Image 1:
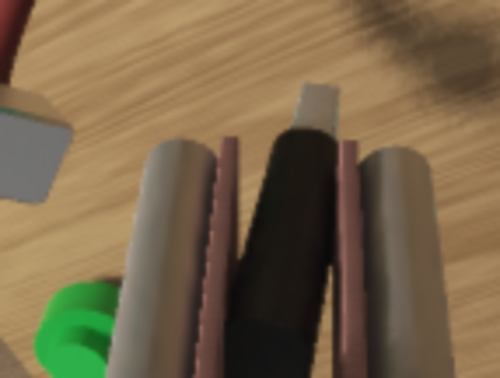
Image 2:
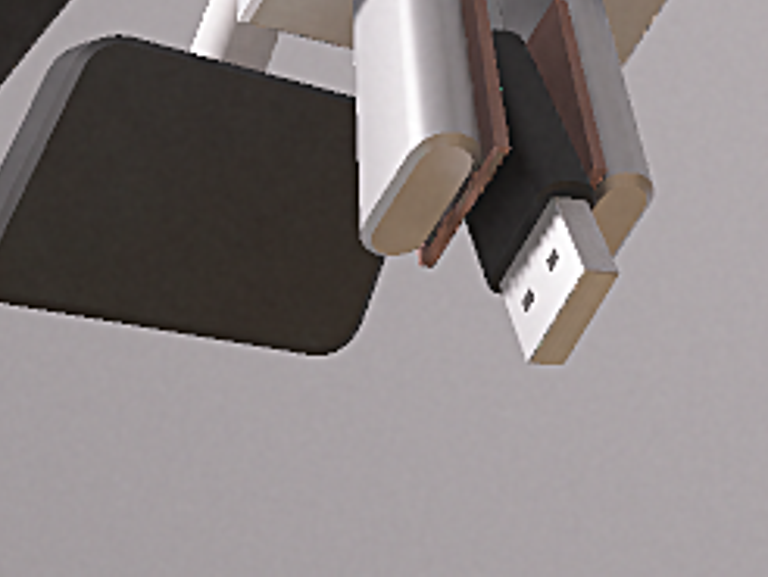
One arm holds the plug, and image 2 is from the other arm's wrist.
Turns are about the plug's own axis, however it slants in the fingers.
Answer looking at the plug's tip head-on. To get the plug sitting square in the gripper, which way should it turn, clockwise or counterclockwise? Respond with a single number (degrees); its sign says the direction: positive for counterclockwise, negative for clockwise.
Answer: 0

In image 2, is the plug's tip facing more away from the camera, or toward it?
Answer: toward
